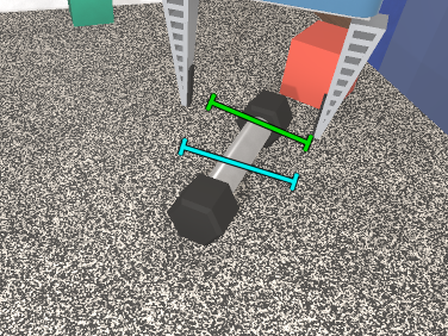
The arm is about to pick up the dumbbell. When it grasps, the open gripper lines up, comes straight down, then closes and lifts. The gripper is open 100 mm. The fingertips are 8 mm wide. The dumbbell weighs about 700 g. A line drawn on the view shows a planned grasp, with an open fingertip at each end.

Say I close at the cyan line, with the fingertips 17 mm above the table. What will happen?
It's held firmly, and lifts cleanly.
